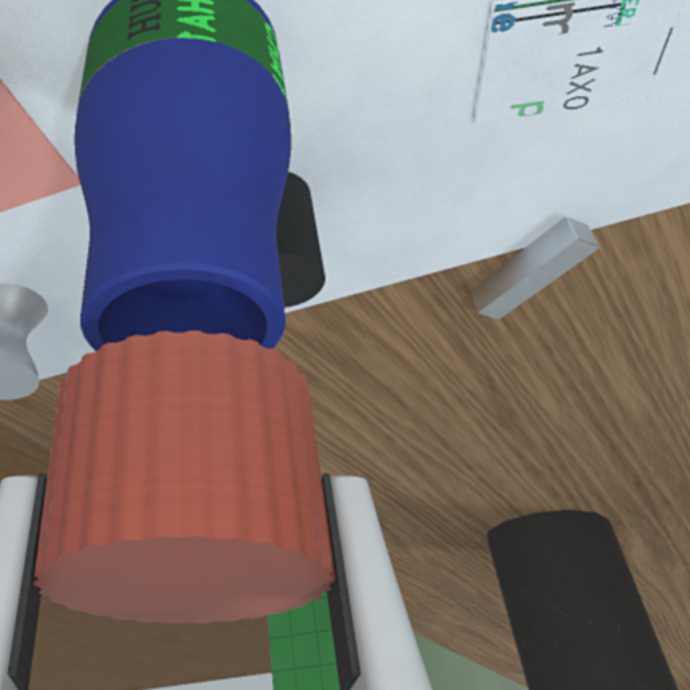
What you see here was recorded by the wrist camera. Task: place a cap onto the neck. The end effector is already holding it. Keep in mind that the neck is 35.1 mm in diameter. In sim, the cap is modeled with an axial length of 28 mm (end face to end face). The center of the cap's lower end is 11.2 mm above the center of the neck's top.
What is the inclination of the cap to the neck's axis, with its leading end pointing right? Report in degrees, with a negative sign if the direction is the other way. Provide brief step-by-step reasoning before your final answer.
Leading end at (183, 399)
20 mm back along its center line: (184, 528)
If it were straight, that would be at (183, 528)
The difference has a component of 0.4 px right
At about 7.0 px/mm, that's 0.4 / 7.0 = 0.1 mm
Its rear end leans asin(0.1 / 20) = 0° that way
Answer: 0
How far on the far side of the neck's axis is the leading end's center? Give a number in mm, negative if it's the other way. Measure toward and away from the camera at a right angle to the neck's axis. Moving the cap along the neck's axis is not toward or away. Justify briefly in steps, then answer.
Leading end at (183, 399), neck at (182, 330)
Gap along the axis ≈ 11.2 mm
Pushed straight on, it lands at (183, 340)
Its miss has a component of 9.5 px away from the camera
Scale that way ≈ 3.19 px/mm
Offset = 9.5 / 3.19 = 3.0 mm
Answer: 3.0
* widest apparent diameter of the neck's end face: 198 px
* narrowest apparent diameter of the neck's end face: 110 px
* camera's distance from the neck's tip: 12.1 cm
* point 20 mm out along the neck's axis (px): (182, 443)
